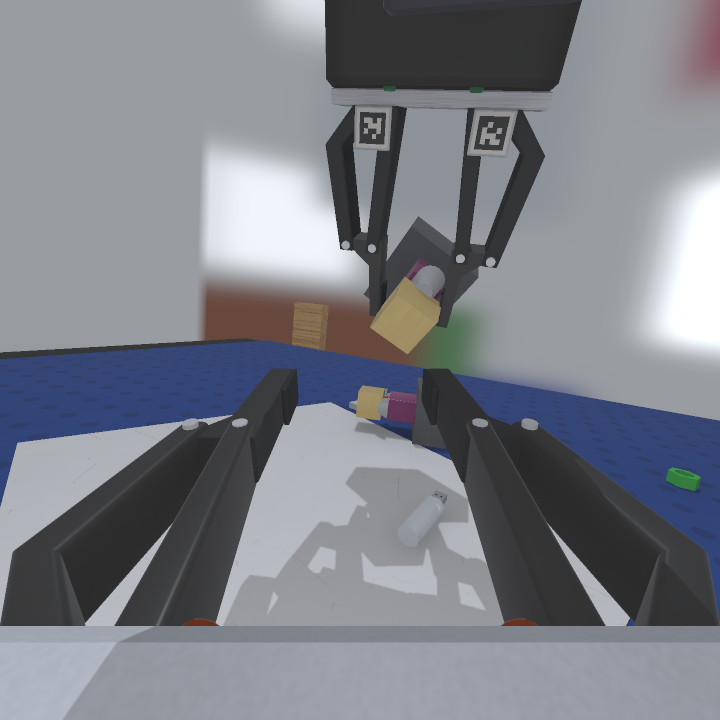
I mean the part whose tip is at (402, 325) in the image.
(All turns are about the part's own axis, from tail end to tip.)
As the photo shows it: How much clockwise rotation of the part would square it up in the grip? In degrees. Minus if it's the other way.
-30
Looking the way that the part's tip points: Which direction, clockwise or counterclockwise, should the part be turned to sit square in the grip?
clockwise
